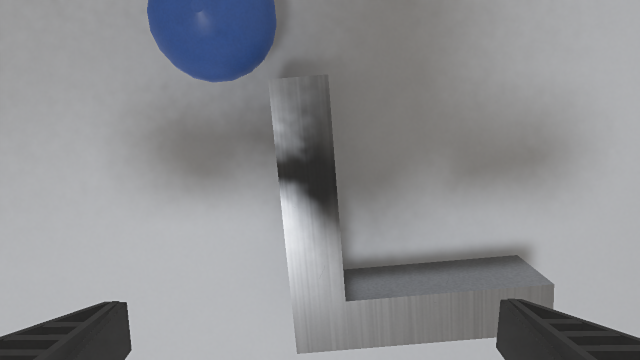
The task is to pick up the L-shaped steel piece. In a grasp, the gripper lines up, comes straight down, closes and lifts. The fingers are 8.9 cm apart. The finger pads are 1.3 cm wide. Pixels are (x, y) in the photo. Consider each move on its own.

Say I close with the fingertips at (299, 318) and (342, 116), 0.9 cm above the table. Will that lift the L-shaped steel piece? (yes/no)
no

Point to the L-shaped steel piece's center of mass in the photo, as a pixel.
(368, 251)

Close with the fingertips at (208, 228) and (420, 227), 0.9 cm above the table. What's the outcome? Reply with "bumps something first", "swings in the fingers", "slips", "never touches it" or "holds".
holds

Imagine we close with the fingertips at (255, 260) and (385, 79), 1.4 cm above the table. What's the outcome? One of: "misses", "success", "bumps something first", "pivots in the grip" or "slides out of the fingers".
pivots in the grip
